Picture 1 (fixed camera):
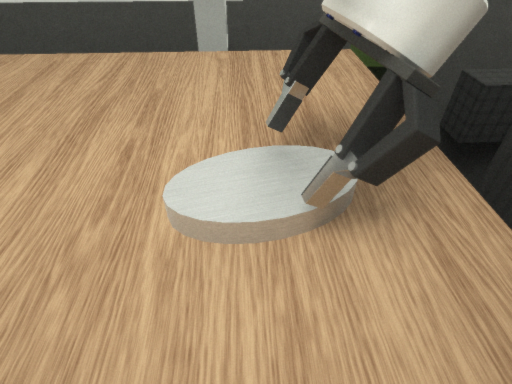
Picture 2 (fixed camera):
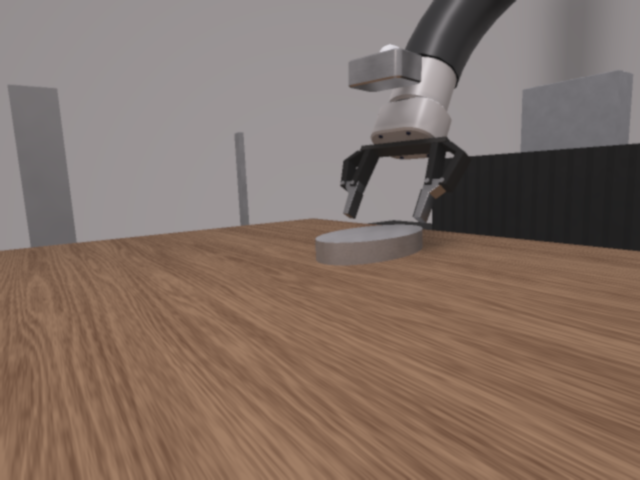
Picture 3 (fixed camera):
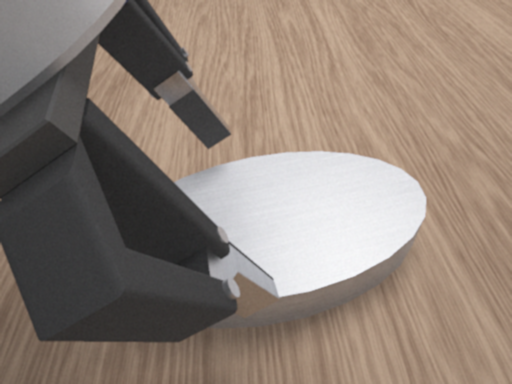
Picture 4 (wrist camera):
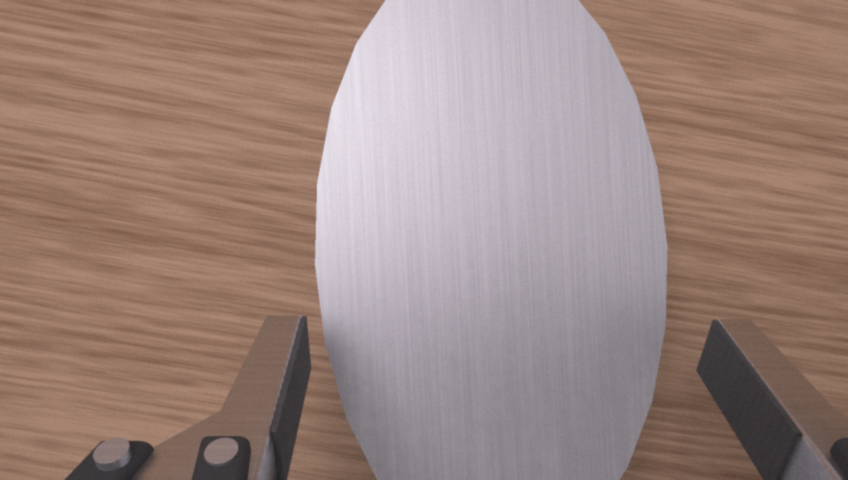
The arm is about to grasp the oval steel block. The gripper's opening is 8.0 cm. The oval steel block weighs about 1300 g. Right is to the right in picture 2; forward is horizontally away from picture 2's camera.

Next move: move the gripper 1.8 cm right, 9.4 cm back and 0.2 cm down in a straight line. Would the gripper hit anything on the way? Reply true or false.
false
